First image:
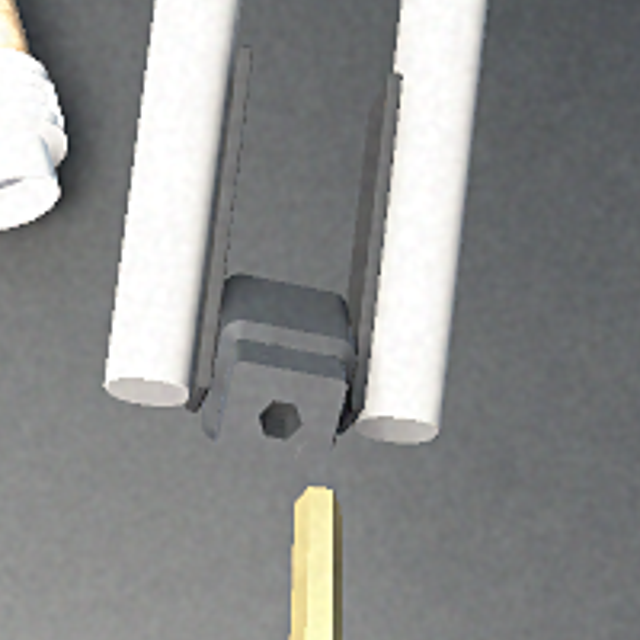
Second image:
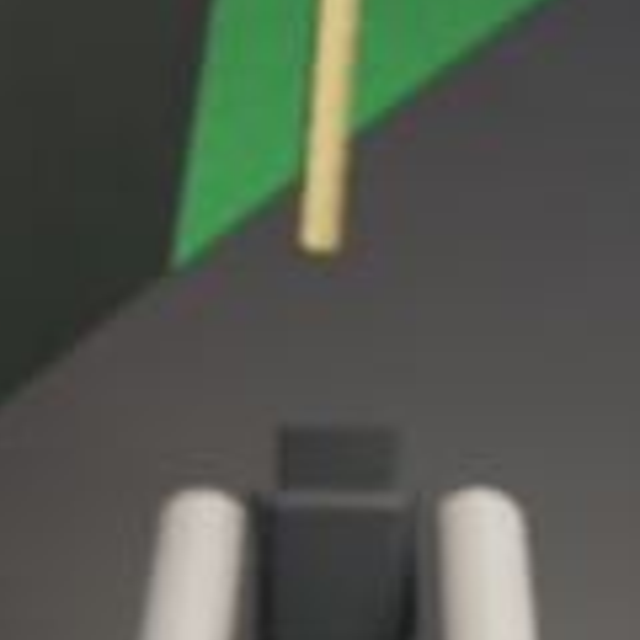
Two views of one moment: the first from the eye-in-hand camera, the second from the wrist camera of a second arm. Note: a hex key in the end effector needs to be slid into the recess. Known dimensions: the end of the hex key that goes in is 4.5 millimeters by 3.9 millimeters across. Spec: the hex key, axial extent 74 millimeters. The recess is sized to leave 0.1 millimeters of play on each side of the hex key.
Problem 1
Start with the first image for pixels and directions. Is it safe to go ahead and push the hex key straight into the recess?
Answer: No. Swing the hex key's rear end 3.2° right, pivoting on its tip. Roll it 5.5° clockwise, as seen from its rear end. Shift the hex key 3.0 mm left and 1.2 mm to the near side. Then push it straight in.
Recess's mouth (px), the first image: [280, 420]
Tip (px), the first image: [318, 504]
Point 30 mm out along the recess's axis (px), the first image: [290, 554]
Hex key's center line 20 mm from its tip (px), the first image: [317, 611]
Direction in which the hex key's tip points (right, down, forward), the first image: [0.06, -0.54, 0.84]
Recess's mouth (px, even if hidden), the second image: [341, 430]
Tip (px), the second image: [314, 253]
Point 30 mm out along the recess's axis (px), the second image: [347, 142]
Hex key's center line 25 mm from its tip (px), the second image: [332, 25]
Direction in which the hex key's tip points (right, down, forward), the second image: [-0.07, 1.00, -0.04]
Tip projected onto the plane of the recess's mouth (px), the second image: [310, 430]
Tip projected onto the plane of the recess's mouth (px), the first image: [309, 427]
